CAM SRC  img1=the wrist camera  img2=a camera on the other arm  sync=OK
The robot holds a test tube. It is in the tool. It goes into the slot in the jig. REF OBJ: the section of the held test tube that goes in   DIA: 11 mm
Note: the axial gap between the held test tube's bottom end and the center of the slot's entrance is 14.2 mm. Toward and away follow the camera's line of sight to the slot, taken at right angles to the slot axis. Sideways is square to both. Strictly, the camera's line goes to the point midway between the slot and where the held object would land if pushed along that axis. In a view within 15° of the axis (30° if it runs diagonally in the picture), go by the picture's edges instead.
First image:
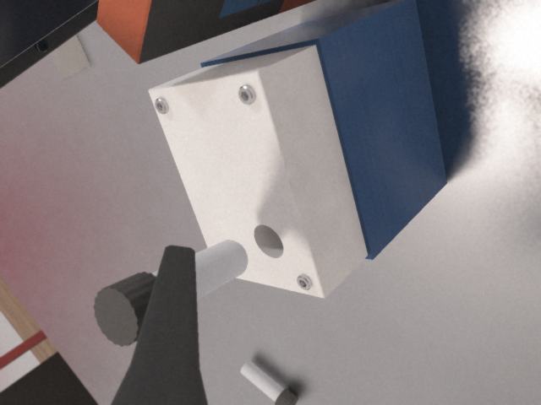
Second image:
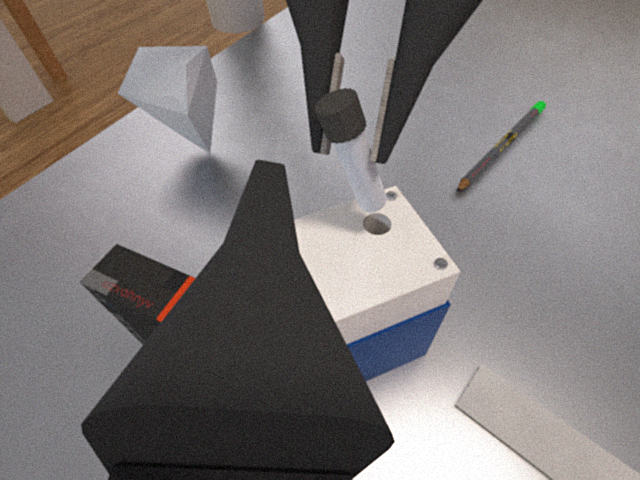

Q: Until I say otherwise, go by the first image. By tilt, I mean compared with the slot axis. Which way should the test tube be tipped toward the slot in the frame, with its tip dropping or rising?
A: rising
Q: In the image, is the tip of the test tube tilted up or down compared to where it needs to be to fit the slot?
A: down
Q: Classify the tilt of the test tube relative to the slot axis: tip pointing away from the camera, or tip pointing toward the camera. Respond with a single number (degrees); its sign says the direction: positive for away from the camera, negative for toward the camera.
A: 19
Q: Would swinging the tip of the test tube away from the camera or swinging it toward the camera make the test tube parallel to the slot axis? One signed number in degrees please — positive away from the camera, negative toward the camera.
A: -19
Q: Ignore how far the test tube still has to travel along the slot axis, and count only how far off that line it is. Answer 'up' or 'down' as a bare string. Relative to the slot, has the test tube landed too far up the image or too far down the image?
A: up
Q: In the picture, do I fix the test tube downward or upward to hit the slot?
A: Fix it downward in the picture.
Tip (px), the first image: [233, 257]
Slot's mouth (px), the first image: [268, 241]
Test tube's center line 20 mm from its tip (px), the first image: [189, 279]
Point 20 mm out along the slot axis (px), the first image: [224, 276]
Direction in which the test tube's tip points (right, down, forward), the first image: [0.52, -0.21, 0.83]
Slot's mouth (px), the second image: [377, 223]
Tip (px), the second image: [373, 203]
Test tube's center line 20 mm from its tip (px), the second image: [358, 163]
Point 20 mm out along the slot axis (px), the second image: [381, 190]
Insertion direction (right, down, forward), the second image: [0.03, 0.60, 0.80]
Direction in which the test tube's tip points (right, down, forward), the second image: [0.35, 0.63, 0.69]
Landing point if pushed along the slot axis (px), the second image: [370, 226]
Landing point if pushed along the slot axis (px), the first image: [265, 233]
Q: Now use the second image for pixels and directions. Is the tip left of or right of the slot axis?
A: Left
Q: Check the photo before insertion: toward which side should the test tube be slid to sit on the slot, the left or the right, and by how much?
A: The right, 2 mm
